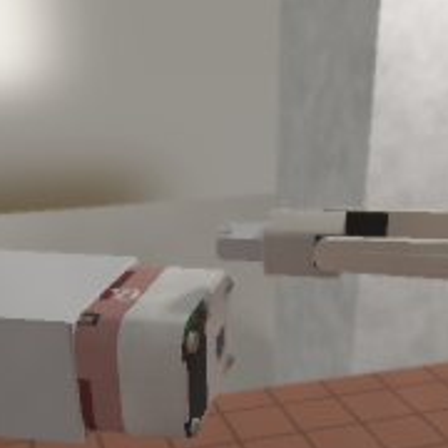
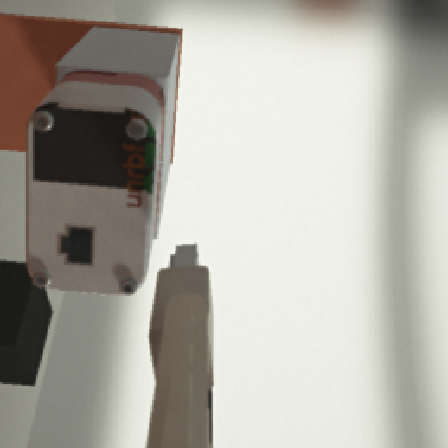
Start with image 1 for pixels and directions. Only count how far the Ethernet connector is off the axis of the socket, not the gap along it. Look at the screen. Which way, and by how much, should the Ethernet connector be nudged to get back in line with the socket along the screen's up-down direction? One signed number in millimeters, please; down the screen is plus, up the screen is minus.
+32.2 mm

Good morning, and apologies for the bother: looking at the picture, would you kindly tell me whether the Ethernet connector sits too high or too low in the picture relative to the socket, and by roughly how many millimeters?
Too high, by 32.2 mm

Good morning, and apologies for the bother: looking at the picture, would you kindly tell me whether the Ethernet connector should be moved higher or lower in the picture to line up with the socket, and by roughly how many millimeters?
Lower, by 32.2 mm

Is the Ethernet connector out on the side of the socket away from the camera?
No

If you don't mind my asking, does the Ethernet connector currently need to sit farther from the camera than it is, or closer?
farther

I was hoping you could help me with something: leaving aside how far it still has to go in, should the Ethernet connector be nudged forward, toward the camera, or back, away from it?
back
